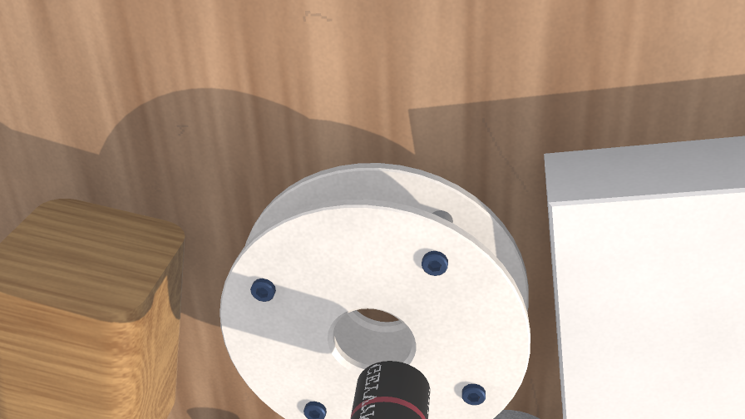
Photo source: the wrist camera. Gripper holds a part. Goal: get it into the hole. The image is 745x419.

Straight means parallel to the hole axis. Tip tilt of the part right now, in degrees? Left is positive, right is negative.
+2.1°
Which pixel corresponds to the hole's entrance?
x=371, y=343
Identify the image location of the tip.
x=393, y=387
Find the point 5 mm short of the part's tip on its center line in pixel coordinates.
x=391, y=406
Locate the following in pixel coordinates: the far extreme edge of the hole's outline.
x=365, y=372
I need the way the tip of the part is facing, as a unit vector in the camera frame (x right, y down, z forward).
[0.12, -0.52, 0.85]
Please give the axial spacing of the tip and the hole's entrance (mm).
11.3
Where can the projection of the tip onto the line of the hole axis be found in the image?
x=362, y=381
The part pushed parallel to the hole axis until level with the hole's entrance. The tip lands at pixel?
x=400, y=349
